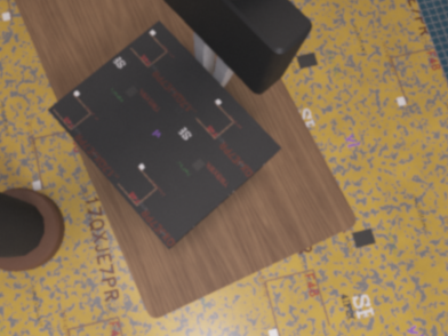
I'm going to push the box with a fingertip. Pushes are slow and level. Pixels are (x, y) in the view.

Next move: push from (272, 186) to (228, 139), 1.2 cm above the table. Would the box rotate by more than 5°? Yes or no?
Yes
